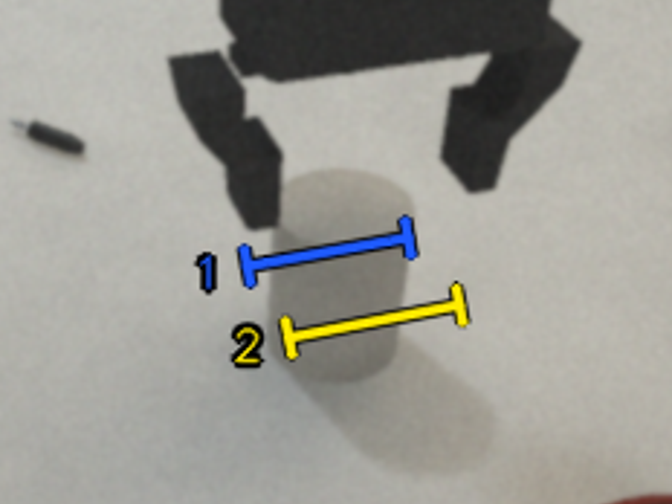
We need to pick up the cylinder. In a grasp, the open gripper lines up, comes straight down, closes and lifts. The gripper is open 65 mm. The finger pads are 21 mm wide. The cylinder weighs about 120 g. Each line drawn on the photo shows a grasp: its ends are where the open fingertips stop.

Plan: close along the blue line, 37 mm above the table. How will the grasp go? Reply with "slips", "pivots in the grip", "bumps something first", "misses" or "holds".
holds
